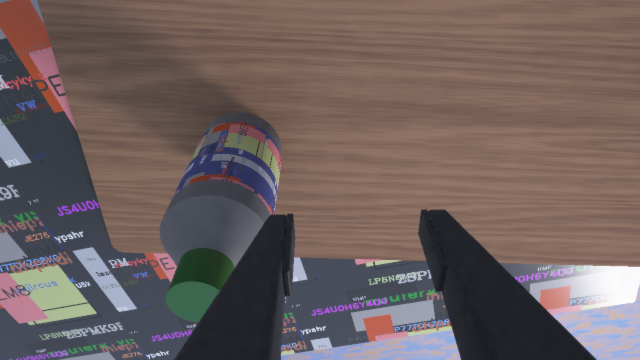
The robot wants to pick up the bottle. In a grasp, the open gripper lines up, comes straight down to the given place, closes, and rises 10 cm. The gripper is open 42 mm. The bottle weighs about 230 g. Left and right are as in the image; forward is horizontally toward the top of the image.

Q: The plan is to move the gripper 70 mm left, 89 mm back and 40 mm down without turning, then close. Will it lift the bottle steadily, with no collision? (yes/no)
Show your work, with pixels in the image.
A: Open fingertips: (171, 306) and (250, 304)
Their height above the table: 124 mm
Way in: clear.
Between the pads: nothing. They close 6 mm to the side of it.
Answer: no

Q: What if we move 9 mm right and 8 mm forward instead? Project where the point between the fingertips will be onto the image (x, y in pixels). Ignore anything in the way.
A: (383, 204)

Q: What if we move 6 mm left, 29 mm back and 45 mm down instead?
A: (332, 209)

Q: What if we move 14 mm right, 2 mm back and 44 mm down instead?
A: (380, 160)

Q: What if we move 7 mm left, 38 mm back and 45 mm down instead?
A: (329, 224)

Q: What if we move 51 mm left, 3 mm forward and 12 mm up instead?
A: (195, 240)

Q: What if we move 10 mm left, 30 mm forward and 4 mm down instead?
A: (326, 138)

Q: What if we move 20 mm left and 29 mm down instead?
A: (299, 176)

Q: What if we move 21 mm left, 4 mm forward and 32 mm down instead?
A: (298, 164)
